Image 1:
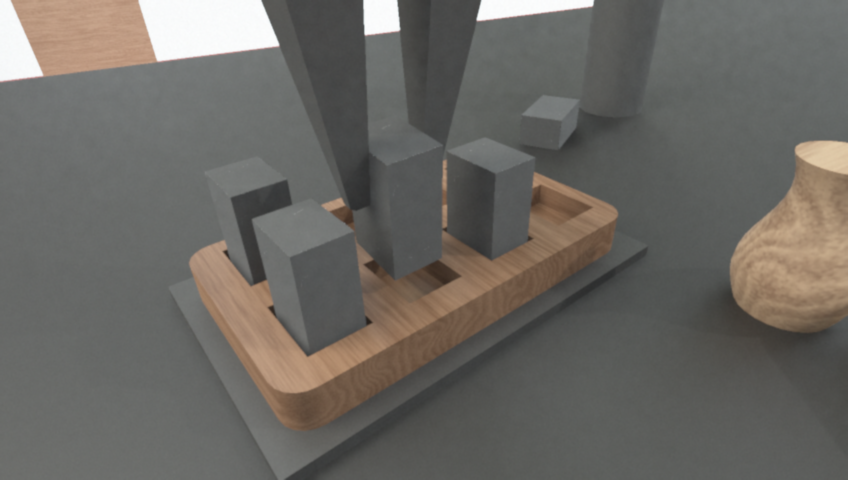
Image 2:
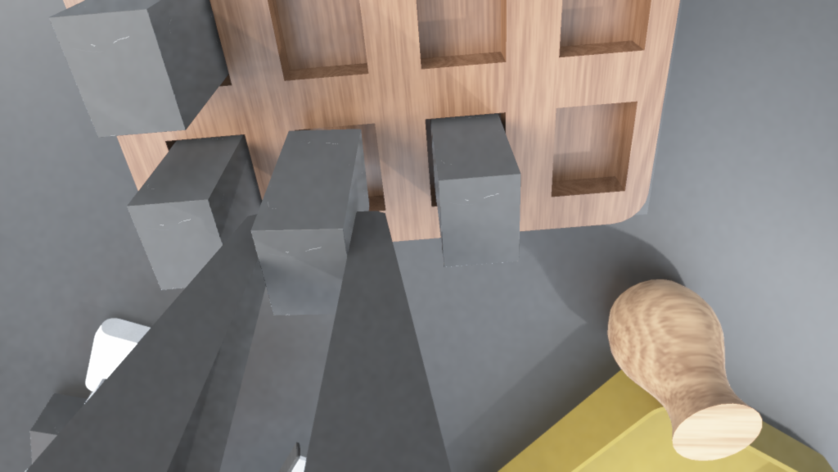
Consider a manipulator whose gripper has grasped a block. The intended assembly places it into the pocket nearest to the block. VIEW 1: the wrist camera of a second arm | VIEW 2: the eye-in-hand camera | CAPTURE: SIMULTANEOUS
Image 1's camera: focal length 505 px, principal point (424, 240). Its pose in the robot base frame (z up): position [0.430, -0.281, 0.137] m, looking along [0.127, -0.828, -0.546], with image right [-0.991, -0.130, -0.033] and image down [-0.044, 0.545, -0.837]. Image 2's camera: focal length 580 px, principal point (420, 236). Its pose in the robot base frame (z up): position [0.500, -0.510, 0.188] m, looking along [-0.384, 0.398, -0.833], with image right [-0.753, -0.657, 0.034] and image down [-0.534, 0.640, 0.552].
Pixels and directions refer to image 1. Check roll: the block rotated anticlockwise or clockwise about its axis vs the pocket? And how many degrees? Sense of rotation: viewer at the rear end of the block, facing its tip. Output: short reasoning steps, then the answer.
Across its tip, its midline runs from (374, 260) to (420, 239)
Matched to the pocket, that would run from (375, 261) to (420, 239)
So it's rolled about 2° clockwise
Final answer: Clockwise, 2 degrees

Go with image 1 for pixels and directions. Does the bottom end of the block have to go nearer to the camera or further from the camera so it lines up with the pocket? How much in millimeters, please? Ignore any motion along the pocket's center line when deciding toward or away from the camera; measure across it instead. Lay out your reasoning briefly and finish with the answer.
Image 1: tip at (398, 250), pocket at (411, 270)
Image 2: tip at (330, 170), pocket at (342, 172)
Let g be the gap along the axis, d the offset away from image 1's camera, and s the offset to the right in image 1
s ≈ -4.5 mm
In image 1 it looks 7.9 mm out along the axis: 0.8 g + 0.59 d + 0.01 s = 7.9
In image 2 it looks 0.0 mm out along the axis: 0.46 g - 0.85 d + 0.26 s = 0.0
Solving: g = 7.8 mm, d = 2.9 mm
Final answer: Nearer, 2.9 mm

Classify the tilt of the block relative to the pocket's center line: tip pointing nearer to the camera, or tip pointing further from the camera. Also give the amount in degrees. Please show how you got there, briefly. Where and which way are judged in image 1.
Tip at (398, 250)
30 mm back along its center line: (394, 182)
If it were straight, that would be at (393, 178)
The difference has a component of 3.7 px nearer to the camera
At about 1.29 px/mm, that's 3.7 / 1.29 = 2.9 mm
Its rear end leans asin(2.9 / 30) = 6° that way, so its tip points further from the camera
Final answer: Further, 6 degrees

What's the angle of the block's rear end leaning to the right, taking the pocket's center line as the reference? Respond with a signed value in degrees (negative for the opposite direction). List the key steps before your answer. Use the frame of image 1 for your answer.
Tip at (398, 250)
30 mm back along its center line: (394, 182)
If it were straight, that would be at (393, 178)
The difference has a component of 0.9 px to the right
At about 2.92 px/mm, that's 0.9 / 2.92 = 0.3 mm
Its rear end leans asin(0.3 / 30) = 1° that way, so its tip points to the left
Final answer: 1
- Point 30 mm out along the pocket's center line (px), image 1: (407, 201)
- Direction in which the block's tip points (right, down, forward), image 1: [0.02, 0.78, 0.62]
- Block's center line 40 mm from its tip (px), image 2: (310, 256)
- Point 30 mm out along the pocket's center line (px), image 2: (333, 222)
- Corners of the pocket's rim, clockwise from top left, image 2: (294, 130), (374, 123), (385, 210), (312, 216)
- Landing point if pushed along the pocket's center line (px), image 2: (333, 158)
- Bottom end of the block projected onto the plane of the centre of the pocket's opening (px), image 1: (399, 266)
